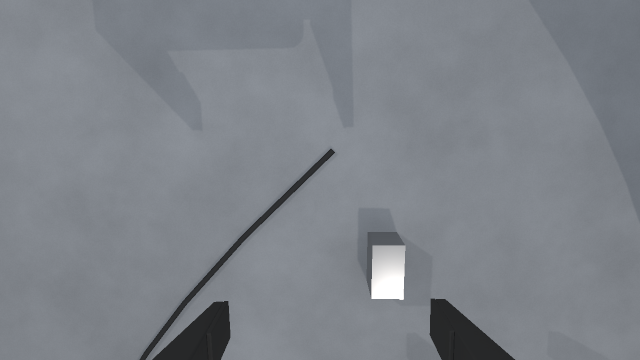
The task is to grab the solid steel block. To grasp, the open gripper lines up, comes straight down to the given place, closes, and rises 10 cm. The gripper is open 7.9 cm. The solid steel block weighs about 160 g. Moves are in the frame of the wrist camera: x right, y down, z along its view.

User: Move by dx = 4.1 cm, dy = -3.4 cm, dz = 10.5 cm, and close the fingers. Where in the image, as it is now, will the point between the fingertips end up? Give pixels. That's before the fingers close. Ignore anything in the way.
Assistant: (386, 210)

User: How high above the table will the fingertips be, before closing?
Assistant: 0.7 cm

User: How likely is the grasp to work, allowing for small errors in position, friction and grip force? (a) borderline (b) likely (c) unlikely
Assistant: c

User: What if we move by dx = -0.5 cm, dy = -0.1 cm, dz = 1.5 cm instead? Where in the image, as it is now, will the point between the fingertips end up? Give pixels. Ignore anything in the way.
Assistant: (316, 303)

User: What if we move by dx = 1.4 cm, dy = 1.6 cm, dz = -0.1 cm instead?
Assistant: (366, 359)

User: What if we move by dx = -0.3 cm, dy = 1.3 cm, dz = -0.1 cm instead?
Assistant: (320, 351)

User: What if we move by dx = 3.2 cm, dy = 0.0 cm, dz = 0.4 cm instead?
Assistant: (408, 314)

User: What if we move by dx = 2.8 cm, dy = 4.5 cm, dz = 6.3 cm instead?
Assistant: (376, 357)

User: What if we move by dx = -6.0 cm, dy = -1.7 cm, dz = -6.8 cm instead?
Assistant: (59, 353)

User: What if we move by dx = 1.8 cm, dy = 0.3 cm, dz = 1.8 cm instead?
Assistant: (369, 309)

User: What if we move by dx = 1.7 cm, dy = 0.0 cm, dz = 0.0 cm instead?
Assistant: (372, 317)
